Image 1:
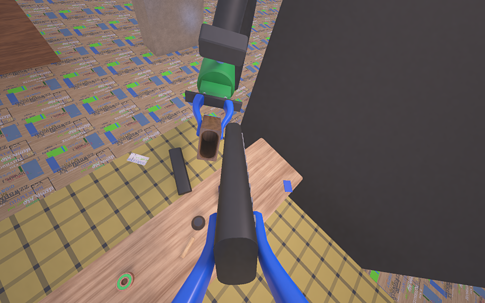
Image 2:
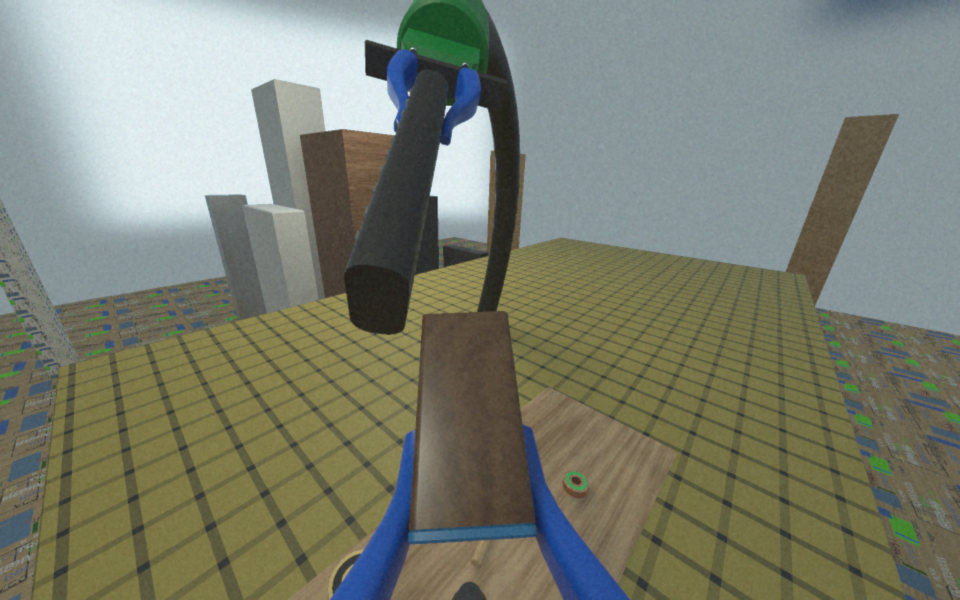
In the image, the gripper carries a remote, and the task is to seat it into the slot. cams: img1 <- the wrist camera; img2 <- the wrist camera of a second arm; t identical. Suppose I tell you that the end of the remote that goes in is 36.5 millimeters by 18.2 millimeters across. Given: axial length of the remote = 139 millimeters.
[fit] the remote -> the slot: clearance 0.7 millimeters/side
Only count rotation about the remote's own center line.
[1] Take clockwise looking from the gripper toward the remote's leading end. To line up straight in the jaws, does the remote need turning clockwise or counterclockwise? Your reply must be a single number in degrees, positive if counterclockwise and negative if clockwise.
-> 0
